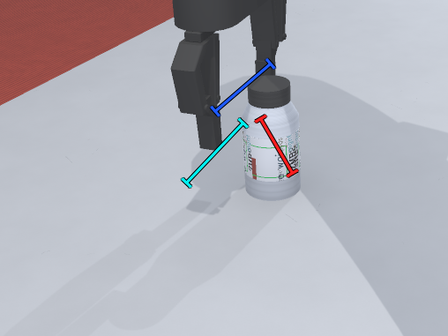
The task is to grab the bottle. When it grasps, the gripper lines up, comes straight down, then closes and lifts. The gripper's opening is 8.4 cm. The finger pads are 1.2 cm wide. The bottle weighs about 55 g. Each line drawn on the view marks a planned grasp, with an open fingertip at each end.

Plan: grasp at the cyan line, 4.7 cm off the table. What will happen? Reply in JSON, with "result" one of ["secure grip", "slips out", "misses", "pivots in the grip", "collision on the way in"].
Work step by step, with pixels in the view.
Open fingertips: (186, 182) and (243, 123)
Way in: a finger hits the bottle at (248, 81).
Answer: {"result": "collision on the way in"}
